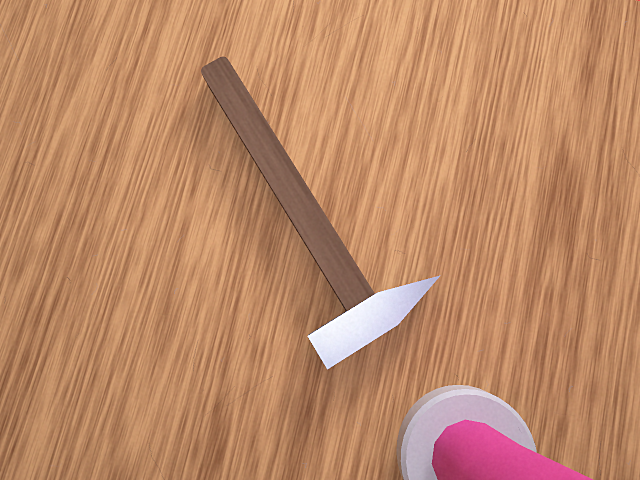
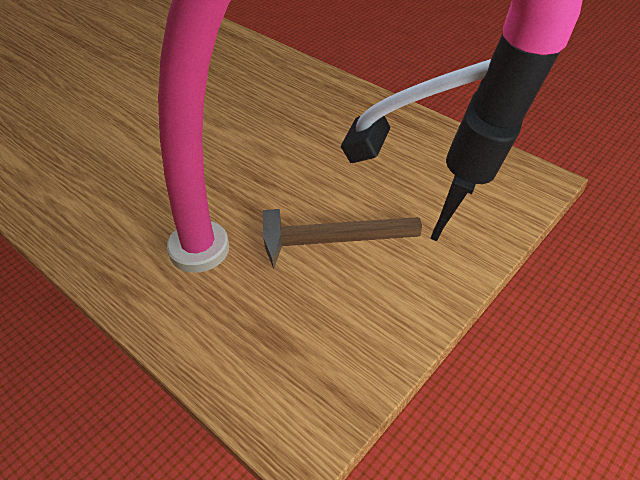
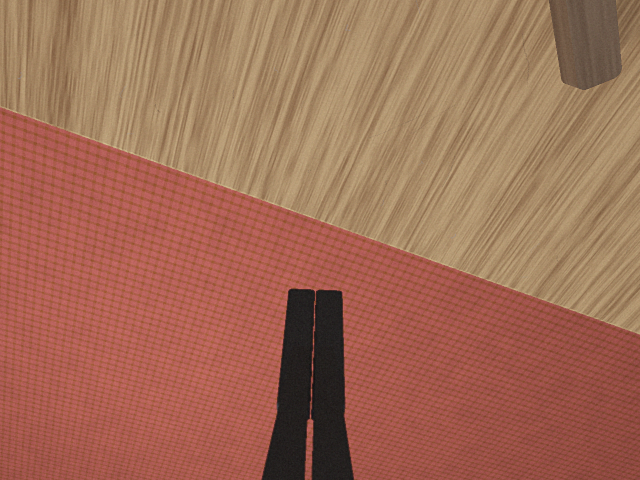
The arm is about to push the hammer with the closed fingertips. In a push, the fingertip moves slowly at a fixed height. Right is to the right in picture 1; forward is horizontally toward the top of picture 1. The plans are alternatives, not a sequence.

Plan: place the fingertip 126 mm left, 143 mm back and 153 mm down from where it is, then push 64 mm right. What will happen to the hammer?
It slides, and turns clockwise by about 25° (seen from above).

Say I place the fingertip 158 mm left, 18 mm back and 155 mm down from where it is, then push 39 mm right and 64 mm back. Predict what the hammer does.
It slides along with almost no turn.

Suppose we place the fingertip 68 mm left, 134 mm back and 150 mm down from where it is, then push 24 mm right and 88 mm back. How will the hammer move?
It slides, and turns counterclockwise by about 25° (seen from above).

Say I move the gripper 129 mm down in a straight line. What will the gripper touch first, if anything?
Nothing

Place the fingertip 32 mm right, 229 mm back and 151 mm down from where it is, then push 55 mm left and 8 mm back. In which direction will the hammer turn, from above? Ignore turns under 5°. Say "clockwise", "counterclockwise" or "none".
counterclockwise

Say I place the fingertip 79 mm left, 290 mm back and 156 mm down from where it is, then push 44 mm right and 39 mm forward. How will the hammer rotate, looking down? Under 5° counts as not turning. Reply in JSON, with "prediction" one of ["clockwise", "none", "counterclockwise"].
{"prediction": "counterclockwise"}

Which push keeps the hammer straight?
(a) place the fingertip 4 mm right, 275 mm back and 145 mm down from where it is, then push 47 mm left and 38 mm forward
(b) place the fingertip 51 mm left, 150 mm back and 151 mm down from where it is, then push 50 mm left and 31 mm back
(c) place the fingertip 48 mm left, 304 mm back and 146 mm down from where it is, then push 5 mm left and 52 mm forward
(a)
